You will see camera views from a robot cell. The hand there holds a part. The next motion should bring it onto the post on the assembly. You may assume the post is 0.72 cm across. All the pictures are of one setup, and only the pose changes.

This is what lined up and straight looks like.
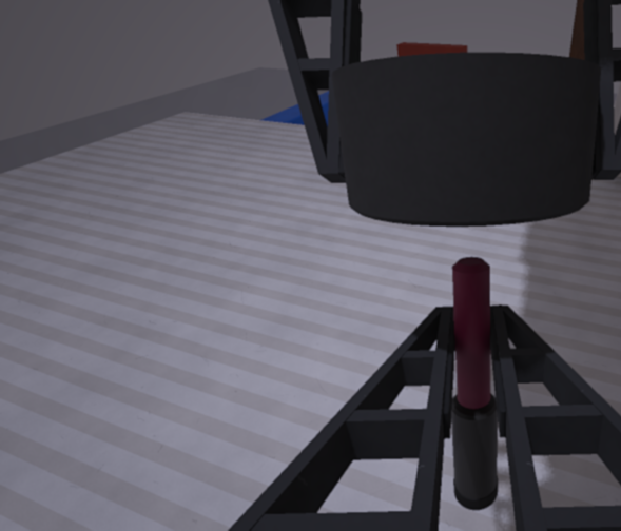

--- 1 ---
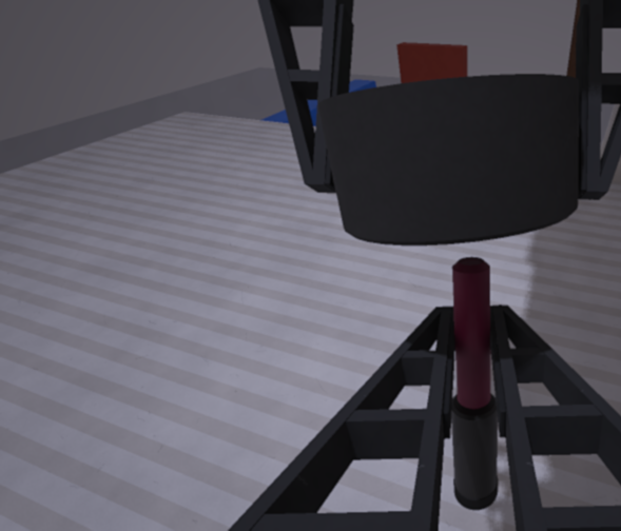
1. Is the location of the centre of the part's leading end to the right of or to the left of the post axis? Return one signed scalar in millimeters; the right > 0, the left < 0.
-1.6

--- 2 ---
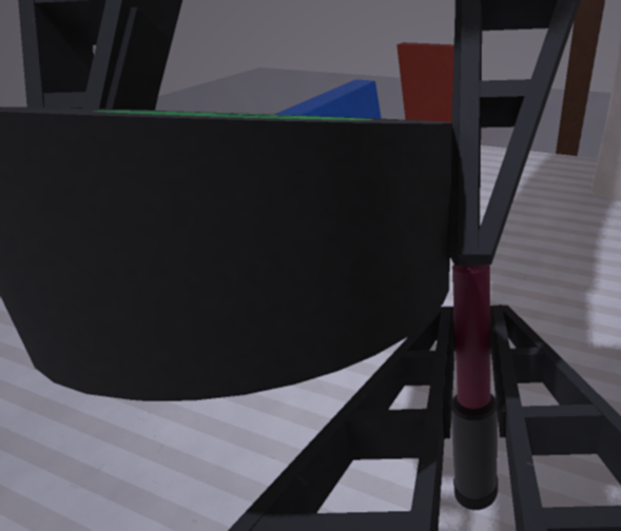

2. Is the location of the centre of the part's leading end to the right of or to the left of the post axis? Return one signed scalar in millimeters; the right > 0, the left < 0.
-27.4

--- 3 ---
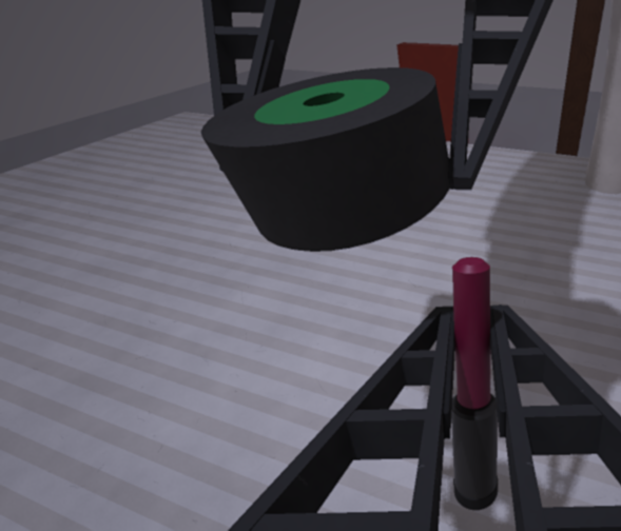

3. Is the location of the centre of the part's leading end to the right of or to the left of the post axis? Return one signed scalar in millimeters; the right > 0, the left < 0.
-21.1

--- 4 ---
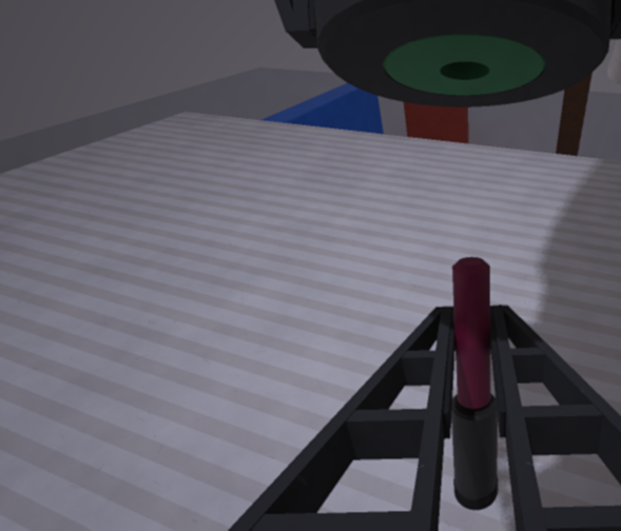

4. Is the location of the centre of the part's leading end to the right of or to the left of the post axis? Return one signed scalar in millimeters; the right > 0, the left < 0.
-0.3
